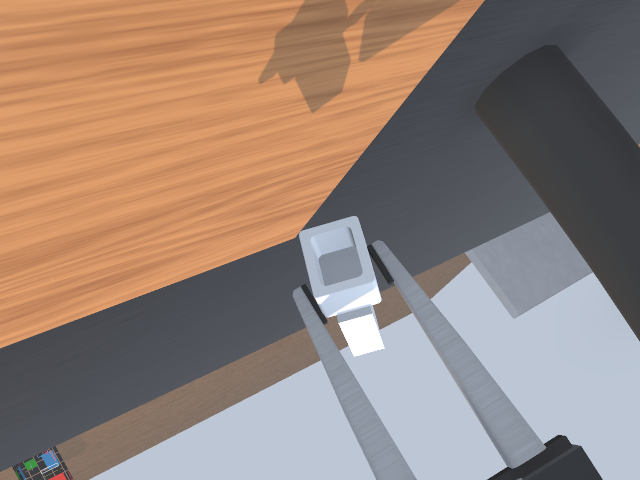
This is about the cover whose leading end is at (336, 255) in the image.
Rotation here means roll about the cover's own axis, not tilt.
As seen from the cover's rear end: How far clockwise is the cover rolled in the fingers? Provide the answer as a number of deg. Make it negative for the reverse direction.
-17
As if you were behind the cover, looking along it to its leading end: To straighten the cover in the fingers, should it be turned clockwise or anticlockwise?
clockwise
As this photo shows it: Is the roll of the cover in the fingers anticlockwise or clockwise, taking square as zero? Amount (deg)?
clockwise, 17 deg
